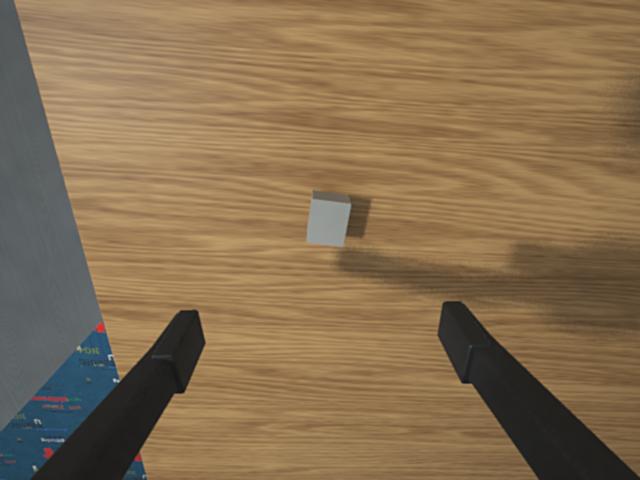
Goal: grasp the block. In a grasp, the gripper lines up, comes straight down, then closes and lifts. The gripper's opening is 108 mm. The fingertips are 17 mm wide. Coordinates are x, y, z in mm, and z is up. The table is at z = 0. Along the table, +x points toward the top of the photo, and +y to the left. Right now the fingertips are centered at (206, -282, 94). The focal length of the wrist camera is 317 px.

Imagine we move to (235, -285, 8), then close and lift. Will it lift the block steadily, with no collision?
Yes
